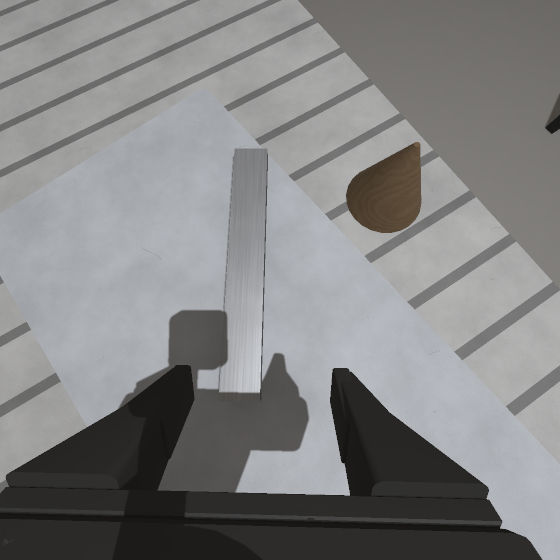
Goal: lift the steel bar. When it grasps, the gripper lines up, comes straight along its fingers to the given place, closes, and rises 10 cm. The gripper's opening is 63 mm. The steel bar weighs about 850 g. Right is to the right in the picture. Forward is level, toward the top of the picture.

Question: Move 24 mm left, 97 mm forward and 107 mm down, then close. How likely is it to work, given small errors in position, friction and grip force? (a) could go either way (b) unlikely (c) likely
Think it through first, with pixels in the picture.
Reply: Open fingertips: [210, 258] and [280, 259]
Their height above the table: 12 mm
Way in: clear.
The fingers overlap it by 9 mm from their tips.
Width at the pads: 31 mm
Once gripped, the pads press on it head-on.
Weight: about 850 g
Center of mass: [246, 263]
The pads can hold that.
Answer: c

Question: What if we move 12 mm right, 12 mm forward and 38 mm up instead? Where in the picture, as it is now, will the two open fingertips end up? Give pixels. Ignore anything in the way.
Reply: [198, 355] and [383, 358]

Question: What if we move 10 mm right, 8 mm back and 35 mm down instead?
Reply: [229, 392] and [340, 394]

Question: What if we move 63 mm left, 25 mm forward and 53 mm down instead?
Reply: [125, 335] and [220, 337]

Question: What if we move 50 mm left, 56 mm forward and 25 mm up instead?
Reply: [68, 249] and [215, 251]
